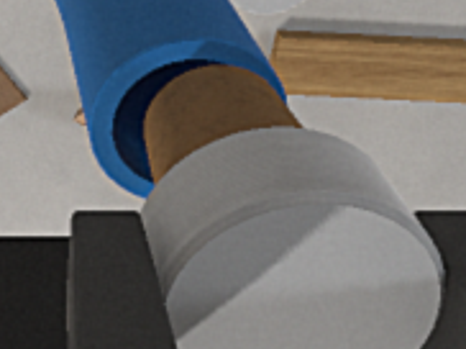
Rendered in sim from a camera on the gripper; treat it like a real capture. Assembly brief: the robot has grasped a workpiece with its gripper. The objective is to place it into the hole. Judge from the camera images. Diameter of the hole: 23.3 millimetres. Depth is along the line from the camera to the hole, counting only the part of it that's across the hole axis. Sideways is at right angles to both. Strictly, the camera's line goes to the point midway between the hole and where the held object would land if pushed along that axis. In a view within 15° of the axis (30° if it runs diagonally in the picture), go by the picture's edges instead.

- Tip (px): x=213, y=125
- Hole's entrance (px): x=188, y=125
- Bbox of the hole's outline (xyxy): [112, 59, 265, 187]
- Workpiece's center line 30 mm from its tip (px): x=278, y=268
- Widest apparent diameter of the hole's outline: 155 px
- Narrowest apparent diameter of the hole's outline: 126 px
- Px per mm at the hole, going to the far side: 5.5
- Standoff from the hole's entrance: 1.2 mm
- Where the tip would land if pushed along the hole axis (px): x=211, y=120
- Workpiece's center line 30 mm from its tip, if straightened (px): x=279, y=268
